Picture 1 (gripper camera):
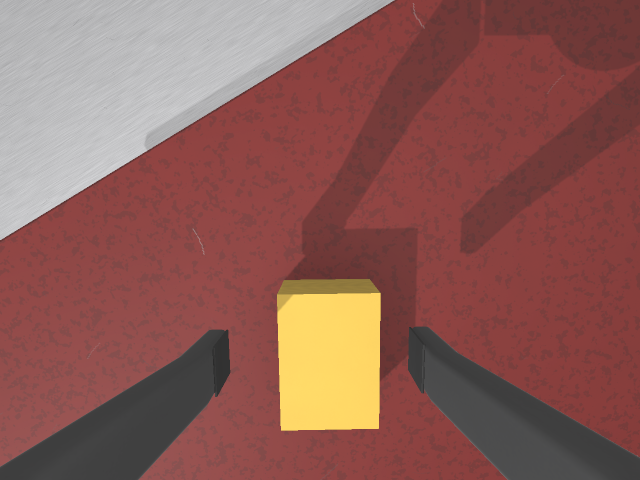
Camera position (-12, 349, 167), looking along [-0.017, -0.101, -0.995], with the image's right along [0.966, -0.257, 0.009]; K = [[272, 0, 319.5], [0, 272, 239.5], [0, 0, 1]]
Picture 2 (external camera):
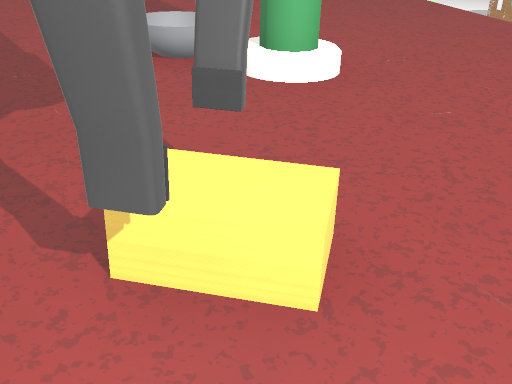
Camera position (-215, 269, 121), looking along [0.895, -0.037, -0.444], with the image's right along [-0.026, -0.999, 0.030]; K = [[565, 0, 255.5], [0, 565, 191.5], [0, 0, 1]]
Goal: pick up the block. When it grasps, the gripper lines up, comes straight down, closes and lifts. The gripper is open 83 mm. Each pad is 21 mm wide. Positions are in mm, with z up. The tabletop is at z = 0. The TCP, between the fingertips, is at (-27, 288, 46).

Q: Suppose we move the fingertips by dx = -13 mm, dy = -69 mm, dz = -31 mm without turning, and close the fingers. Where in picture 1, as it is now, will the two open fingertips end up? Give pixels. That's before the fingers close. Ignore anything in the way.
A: (259, 436) and (397, 434)

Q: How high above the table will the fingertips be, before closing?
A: 16 mm

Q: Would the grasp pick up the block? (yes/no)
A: no

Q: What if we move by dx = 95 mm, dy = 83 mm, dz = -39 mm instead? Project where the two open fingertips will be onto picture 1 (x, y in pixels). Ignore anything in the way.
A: (369, 141) and (514, 139)

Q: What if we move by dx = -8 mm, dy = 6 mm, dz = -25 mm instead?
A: (226, 322) and (376, 320)
